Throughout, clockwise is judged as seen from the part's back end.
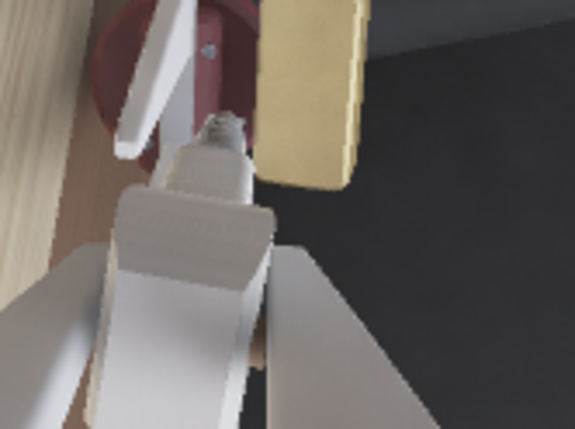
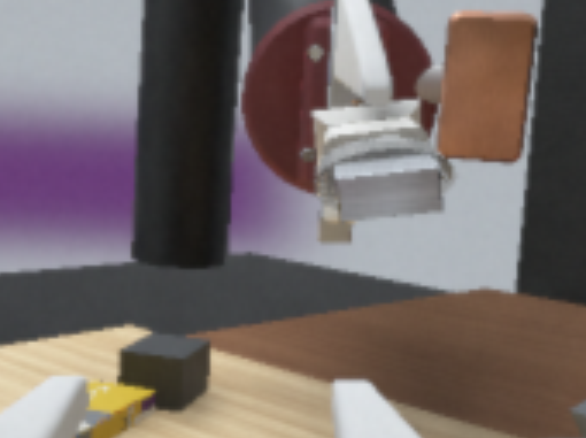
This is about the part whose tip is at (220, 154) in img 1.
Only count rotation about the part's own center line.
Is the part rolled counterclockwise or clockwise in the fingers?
Clockwise
